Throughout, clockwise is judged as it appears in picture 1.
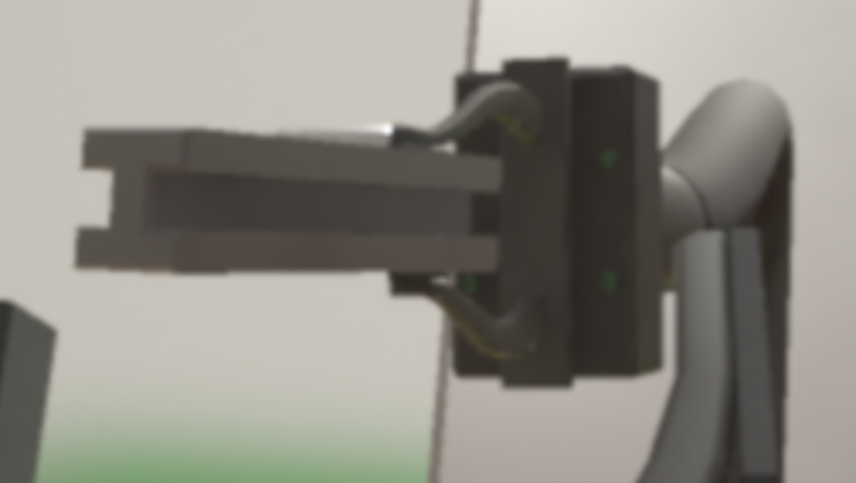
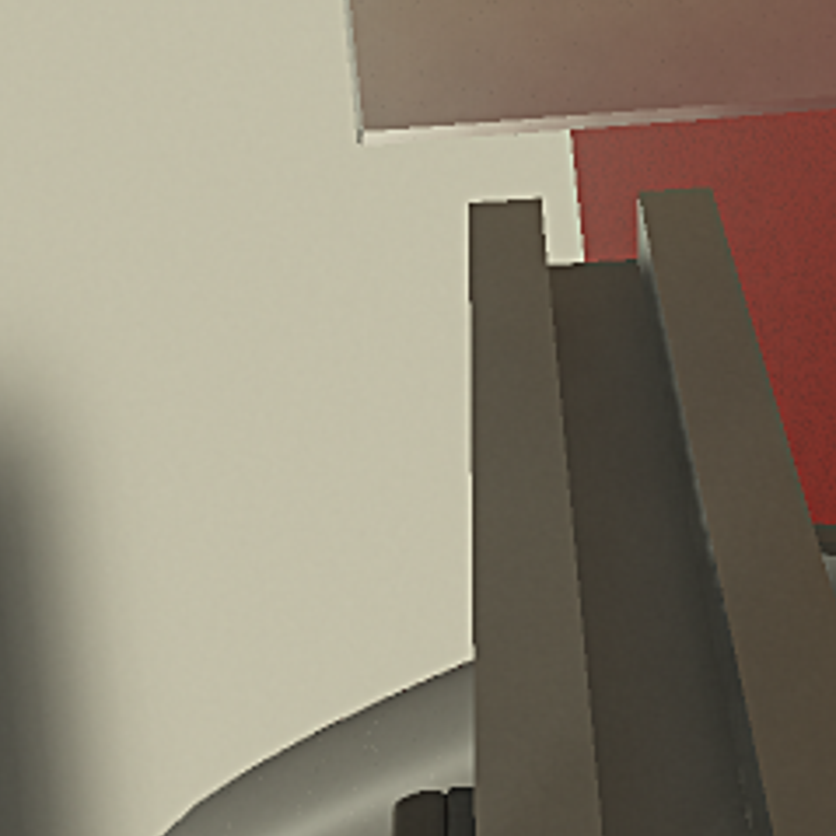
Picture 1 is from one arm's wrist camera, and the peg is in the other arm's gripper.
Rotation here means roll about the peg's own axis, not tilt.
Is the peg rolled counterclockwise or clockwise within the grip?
Clockwise
